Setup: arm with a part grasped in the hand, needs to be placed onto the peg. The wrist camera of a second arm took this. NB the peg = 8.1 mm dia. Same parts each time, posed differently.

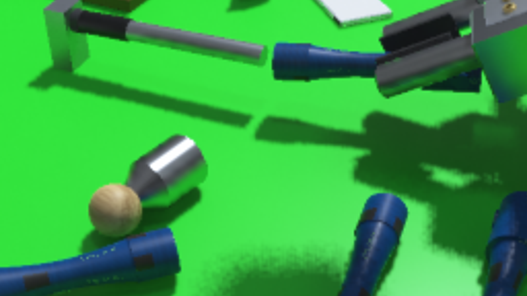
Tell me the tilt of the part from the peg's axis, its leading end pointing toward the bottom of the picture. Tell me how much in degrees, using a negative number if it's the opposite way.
+8.7
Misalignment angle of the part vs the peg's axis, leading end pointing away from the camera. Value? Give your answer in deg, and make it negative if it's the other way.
-6.6
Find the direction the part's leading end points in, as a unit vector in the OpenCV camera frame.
[-0.95, -0.05, 0.30]

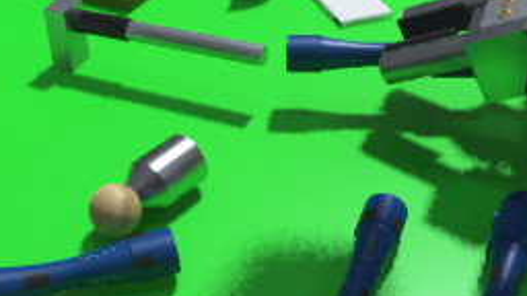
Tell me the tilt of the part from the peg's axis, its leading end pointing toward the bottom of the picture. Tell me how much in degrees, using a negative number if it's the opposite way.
+10.4
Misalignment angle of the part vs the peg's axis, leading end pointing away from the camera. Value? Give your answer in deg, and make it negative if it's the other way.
-16.4
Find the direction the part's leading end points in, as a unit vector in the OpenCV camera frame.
[-0.99, -0.01, 0.14]

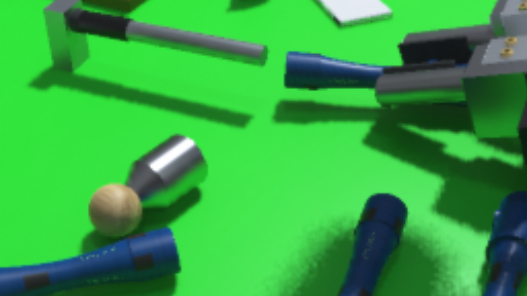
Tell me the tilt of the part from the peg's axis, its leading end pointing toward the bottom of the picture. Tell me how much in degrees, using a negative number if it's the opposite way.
+6.3
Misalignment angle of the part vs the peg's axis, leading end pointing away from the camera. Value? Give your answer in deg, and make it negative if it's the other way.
-14.7
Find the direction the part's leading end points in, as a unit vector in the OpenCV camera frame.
[-0.98, -0.09, 0.16]

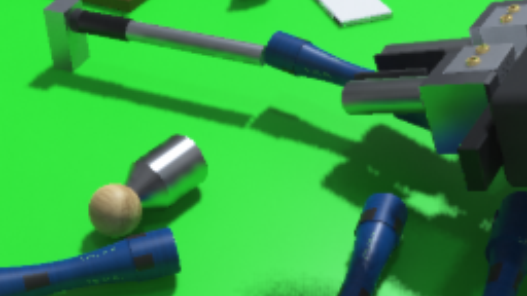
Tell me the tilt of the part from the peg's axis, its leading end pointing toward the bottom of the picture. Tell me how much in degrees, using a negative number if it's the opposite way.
-8.1
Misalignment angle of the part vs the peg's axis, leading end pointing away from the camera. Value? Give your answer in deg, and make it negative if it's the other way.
+8.1
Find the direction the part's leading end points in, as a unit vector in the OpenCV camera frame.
[-0.79, -0.33, 0.51]

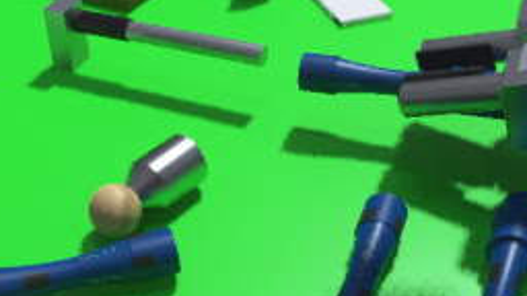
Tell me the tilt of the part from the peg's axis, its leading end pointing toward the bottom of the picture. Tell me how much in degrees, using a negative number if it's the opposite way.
+4.4
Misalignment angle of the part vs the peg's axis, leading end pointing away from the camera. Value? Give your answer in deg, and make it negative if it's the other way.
-4.3
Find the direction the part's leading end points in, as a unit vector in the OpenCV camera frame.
[-0.93, -0.12, 0.33]

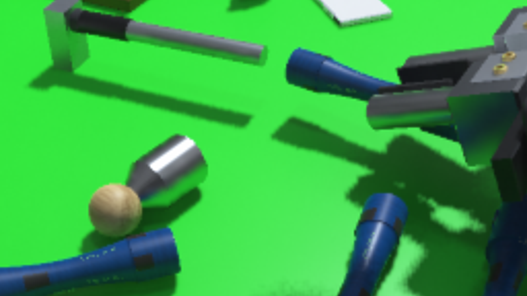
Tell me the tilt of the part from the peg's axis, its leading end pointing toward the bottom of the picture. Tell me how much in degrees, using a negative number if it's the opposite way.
-5.3
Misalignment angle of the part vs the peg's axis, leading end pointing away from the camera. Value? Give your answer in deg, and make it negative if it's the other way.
+9.0
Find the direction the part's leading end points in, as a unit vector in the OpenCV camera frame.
[-0.80, -0.28, 0.53]

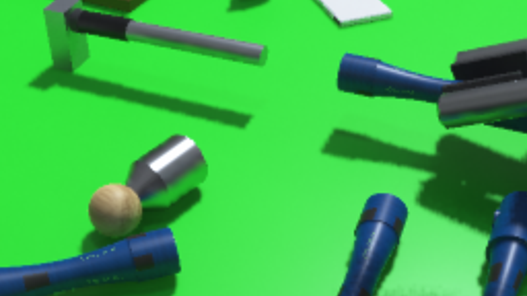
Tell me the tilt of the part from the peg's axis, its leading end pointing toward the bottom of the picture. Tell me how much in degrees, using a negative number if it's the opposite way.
0.0
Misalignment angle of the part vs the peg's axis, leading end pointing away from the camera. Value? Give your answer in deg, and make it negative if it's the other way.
0.0
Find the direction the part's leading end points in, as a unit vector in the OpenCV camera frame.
[-0.89, -0.20, 0.40]

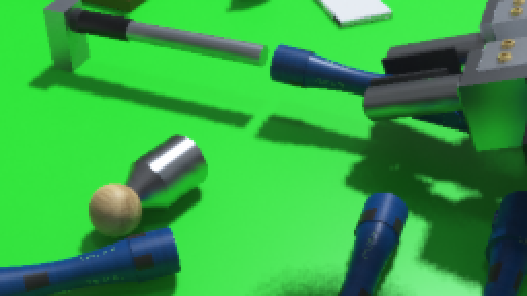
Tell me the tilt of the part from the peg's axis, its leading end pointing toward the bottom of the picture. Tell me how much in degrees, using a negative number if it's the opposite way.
-2.0
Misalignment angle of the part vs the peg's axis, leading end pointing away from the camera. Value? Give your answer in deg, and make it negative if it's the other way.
-1.2
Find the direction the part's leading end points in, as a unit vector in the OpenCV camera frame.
[-0.90, -0.23, 0.38]
